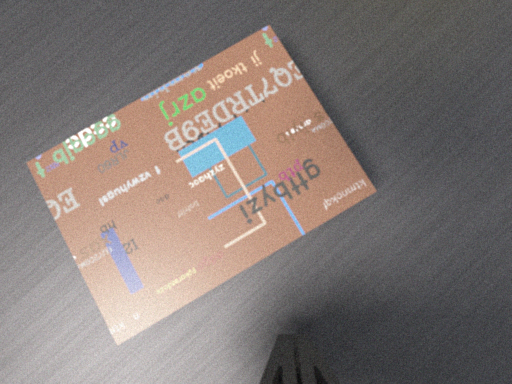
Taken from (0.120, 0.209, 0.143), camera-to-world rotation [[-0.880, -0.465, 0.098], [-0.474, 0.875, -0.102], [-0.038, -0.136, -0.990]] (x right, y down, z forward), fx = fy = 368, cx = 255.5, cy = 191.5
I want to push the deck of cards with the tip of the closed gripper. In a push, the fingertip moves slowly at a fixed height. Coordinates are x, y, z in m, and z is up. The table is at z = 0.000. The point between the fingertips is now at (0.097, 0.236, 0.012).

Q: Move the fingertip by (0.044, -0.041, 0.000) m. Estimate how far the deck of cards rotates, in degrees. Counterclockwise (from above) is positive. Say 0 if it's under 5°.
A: 15

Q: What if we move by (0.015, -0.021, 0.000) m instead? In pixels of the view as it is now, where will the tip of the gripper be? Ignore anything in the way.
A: (282, 268)

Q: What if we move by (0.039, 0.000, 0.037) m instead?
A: (164, 307)

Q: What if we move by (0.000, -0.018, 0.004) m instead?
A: (319, 298)
